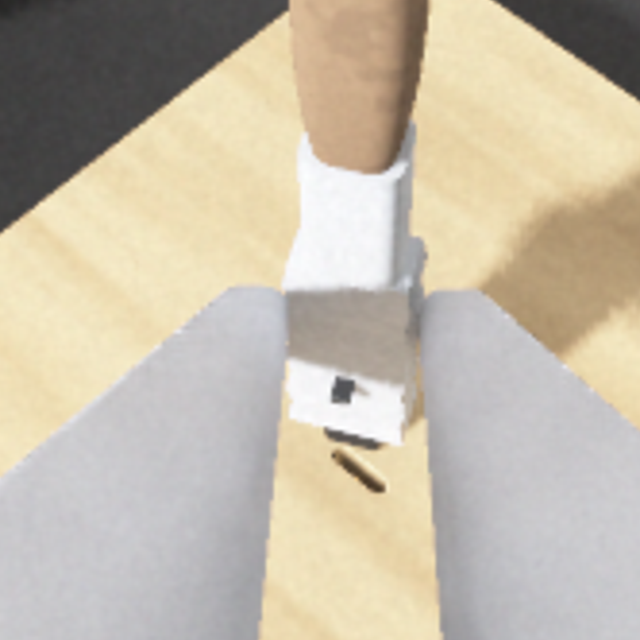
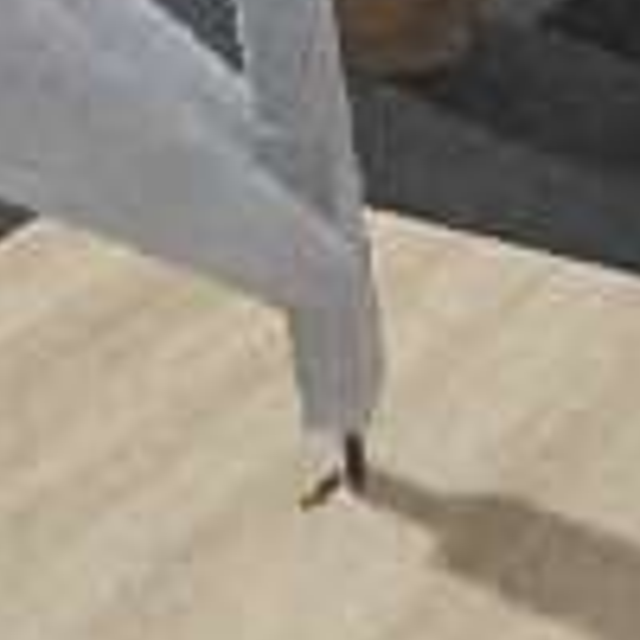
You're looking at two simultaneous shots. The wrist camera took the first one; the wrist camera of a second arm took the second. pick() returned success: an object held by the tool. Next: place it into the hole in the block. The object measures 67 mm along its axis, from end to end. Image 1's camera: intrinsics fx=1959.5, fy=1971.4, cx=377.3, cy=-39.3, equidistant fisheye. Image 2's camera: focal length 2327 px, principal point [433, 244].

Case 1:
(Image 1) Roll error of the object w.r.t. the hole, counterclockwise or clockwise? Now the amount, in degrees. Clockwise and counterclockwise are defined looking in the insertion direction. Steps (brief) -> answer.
Across its tip, its midline runs from [325, 435] to [379, 448]
Matched to the hole, that would run from [332, 424] to [372, 458]
So it's rolled about 28° counterclockwise
Answer: counterclockwise, 28°
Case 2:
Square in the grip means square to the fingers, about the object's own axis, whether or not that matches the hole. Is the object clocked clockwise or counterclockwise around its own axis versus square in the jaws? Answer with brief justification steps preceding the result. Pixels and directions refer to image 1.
Across its tip, its midline runs from [325, 435] to [379, 448]
Square in the fingers, that would run from [324, 441] to [380, 442]
So it's rolled about 14° clockwise
Answer: clockwise
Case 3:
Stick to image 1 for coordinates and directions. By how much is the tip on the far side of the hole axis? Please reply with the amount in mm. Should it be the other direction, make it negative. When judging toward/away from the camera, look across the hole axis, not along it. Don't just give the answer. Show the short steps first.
Image 1: tip at [352, 441], hole at [360, 469]
Image 2: tip at [358, 476], hole at [326, 488]
Let g be the gap along the axis, d the offset away from image 1's camera, and s the offset to the right in image 1
s ≈ -0.8 mm
In image 1 it looks 2.1 mm out along the axis: 0.47 g + 0.88 d = 2.1
In image 2 it looks 0.6 mm out along the axis: 0.83 g - 0.01 d - 0.55 s = 0.6
Solving: g = 0.2 mm, d = 2.3 mm
Answer: 2.3
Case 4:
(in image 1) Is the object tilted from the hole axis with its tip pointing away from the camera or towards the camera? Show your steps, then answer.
If it were straight, the object would be seen about 29° from end-on
It's seen about 26° from end-on
Its top leans 29 - 26 = 3° towards the camera, so its tip points away from the camera
Answer: away
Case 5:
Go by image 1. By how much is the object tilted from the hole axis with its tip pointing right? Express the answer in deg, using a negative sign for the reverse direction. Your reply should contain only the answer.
1
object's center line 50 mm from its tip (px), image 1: [359, 35]
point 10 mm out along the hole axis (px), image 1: [365, 403]
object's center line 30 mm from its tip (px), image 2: [294, 69]
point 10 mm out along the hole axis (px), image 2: [313, 361]
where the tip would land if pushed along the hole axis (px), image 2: [358, 479]
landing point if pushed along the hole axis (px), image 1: [352, 443]
